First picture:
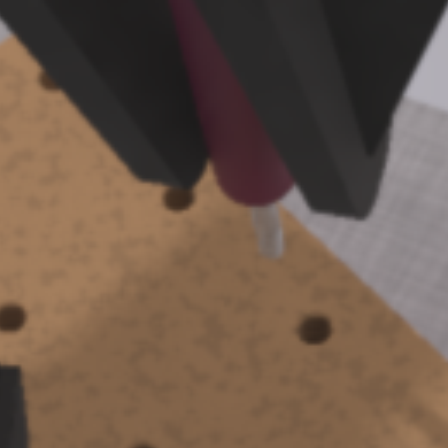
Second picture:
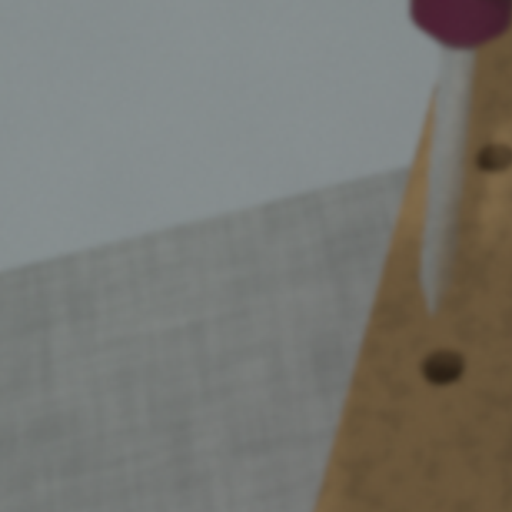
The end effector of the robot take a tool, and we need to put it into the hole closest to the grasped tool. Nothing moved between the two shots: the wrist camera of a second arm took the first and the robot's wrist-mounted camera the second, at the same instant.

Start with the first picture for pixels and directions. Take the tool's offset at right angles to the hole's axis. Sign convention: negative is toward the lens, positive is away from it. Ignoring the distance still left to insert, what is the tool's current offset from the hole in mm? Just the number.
2

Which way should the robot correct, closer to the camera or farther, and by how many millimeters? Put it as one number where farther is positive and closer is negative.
-2 mm

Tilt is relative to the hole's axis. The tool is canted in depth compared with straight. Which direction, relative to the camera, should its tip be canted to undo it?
Toward the camera

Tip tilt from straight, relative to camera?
18° away from the camera.

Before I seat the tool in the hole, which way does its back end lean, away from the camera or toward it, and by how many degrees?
Toward the camera, by 18 degrees.

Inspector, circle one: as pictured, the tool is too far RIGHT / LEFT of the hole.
Left
